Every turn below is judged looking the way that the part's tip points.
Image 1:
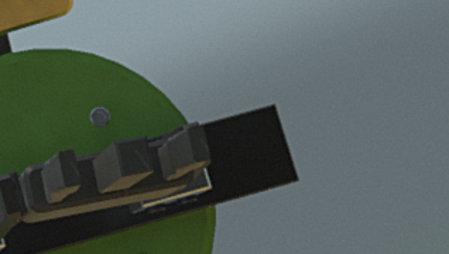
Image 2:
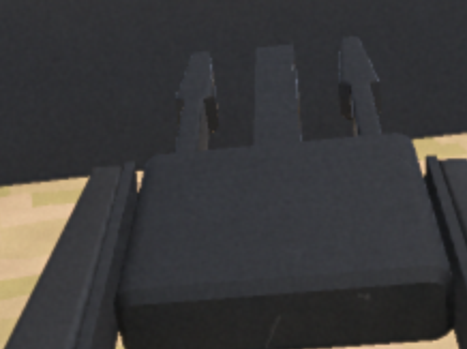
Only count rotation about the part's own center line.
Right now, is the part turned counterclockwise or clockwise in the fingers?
counterclockwise
